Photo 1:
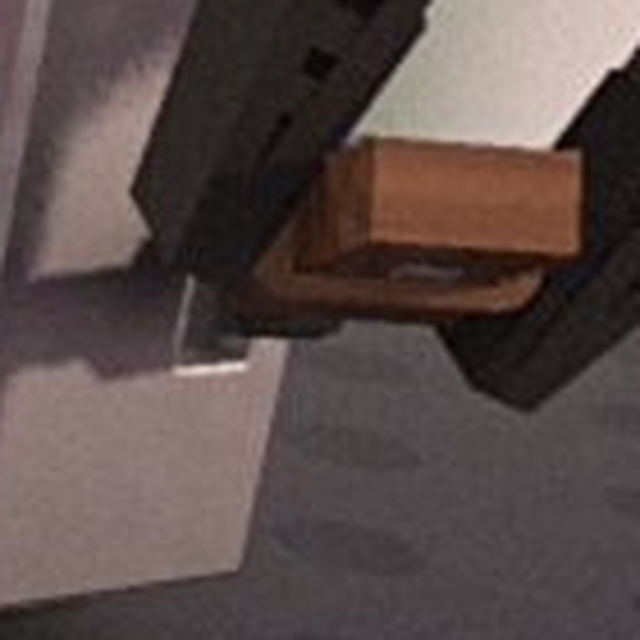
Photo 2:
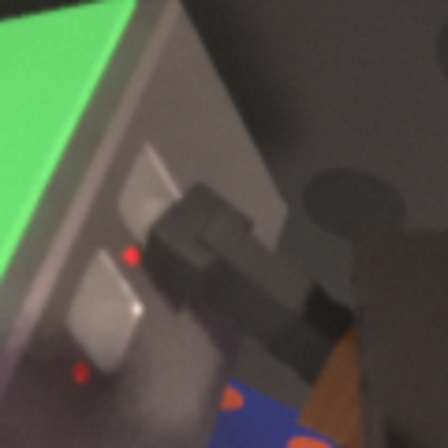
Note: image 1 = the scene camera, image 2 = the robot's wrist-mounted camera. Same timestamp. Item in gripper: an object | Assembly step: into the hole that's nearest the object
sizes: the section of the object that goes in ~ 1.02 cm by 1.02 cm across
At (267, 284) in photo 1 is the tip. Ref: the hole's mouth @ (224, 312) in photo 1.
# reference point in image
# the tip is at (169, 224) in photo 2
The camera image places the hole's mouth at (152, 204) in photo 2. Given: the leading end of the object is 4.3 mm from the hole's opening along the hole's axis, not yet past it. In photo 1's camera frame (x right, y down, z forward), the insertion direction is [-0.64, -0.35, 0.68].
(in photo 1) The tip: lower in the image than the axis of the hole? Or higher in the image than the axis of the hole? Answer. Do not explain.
Higher

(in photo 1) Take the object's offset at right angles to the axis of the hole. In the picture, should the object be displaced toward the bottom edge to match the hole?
Yes

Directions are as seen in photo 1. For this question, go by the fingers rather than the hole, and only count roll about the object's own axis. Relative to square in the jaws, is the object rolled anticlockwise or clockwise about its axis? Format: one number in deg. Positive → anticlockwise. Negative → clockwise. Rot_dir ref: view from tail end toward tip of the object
14

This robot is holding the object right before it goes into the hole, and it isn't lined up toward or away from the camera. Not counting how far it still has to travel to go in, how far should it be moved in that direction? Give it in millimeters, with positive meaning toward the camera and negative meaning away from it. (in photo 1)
-1.0 mm

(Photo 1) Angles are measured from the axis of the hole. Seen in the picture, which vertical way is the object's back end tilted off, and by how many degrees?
Up, 11°

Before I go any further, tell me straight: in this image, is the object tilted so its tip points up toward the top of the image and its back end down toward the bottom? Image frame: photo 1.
No

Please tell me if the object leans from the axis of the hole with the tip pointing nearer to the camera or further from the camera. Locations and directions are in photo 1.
Further
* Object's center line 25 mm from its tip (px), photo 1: (342, 253)
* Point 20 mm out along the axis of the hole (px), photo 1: (381, 379)
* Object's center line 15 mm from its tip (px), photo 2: (262, 296)
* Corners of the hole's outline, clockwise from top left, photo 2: (147, 144), (182, 202), (157, 263), (119, 206)
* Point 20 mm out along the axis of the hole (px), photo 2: (292, 191)
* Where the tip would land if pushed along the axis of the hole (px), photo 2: (141, 226)
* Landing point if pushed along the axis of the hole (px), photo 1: (234, 271)

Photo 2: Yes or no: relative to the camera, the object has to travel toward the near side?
No

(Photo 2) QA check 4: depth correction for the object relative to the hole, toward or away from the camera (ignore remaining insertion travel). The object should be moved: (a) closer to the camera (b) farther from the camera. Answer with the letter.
b

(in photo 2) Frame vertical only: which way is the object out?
Toward the bottom

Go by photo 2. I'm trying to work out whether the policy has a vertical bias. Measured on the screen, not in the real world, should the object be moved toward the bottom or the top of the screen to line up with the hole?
Top
